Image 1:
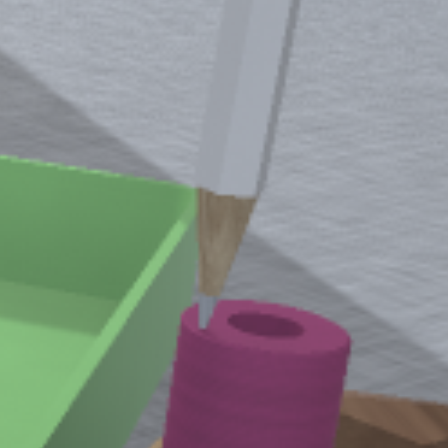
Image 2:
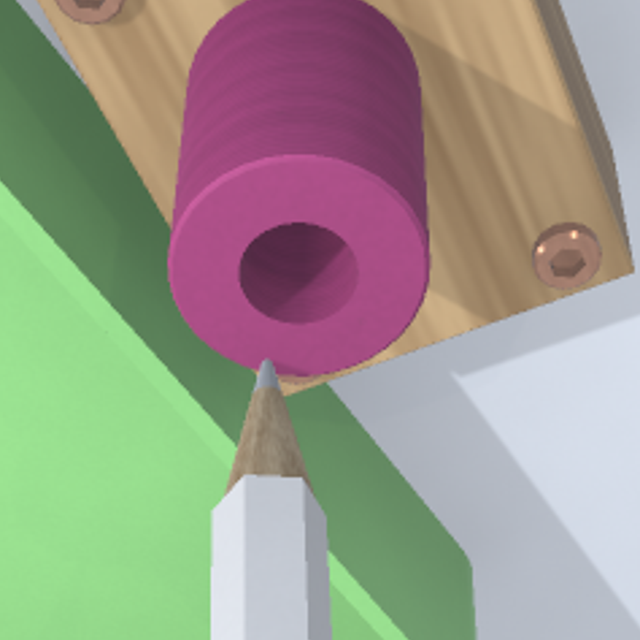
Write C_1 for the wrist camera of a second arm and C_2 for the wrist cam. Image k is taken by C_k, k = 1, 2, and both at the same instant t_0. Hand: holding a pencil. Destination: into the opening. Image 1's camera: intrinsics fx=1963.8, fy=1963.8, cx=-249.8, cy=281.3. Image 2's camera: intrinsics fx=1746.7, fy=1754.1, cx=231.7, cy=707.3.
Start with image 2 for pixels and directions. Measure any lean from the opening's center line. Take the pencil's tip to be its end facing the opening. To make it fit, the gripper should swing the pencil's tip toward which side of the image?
Right
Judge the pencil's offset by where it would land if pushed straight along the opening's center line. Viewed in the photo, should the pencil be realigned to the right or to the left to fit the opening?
Right
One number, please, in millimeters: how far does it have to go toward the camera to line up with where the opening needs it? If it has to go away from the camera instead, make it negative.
+9 mm
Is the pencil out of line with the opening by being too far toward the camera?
No
